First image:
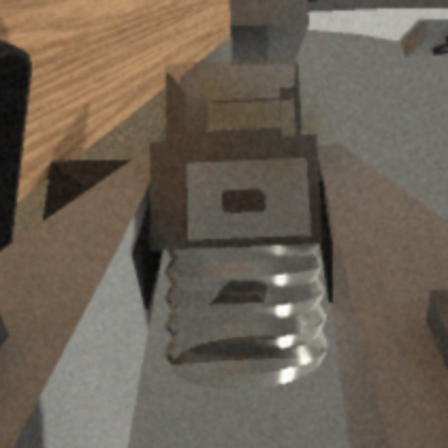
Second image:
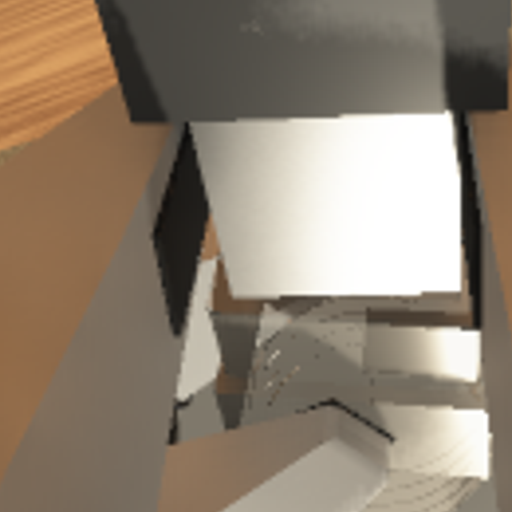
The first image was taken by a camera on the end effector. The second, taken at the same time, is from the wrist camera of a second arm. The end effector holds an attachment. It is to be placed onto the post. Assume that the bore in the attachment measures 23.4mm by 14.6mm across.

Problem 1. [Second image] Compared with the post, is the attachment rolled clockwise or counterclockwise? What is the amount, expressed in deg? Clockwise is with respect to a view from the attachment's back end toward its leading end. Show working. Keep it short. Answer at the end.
Across its leading end, its midline runs from (224,230) to (490,241)
Matched to the post, that would run from (222,240) to (489,231)
So it's rolled about 5° counterclockwise
=> 5° counterclockwise
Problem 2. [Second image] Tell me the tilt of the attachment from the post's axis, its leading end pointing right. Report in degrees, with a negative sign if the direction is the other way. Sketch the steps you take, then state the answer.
Leading end at (354,236)
30 mm back along its center line: (369,379)
If it were straight, that would be at (369,380)
The difference has a component of 0.1 px right
At about 7.72 px/mm, that's 0.1 / 7.72 = 0.0 mm
Its back end leans asin(0.0 / 30) = 0° that way
=> 0
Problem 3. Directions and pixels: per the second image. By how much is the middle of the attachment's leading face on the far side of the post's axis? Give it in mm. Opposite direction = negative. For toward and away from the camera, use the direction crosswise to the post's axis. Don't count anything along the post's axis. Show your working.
The second image: leading end at (354,236), post at (345,238)
The first image: leading end at (238,84), post at (266,47)
Let g be the gap along the axis, d the offset away from the second image's camera, and s the offset to the right in the second image
s ≈ 1.0 mm
In the second image it looks -0.1 mm out along the axis: 0.6 g - 0.8 d + 0.01 s = -0.1
In the first image it looks 6.5 mm out along the axis: 0.94 g - 0.06 d + 0.32 s = 6.5
Solving: g = 6.9 mm, d = 5.3 mm
=> 5.3
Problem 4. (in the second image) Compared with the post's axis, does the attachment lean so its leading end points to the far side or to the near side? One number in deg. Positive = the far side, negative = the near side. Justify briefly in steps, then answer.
Leading end at (354,236)
30 mm back along its center line: (369,379)
If it were straight, that would be at (369,380)
The difference has a component of 1.0 px to the far side
At about 7.41 px/mm, that's 1.0 / 7.41 = 0.1 mm
Its back end leans asin(0.1 / 30) = 0° that way
=> 0
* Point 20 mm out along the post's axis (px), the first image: (271,155)
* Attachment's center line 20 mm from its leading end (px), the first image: (242,196)
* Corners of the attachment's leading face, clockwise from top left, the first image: (163,63), (298,56), (293,100), (195,104)
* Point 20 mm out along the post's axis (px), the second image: (358,347)
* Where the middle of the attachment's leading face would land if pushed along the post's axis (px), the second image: (350,195)
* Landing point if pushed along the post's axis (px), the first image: (237,48)
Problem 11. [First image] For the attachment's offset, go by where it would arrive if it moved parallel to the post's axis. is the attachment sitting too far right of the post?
no
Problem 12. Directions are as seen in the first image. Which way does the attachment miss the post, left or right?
left
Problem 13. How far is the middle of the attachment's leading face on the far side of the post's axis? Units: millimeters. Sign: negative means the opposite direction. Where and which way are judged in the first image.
0.2
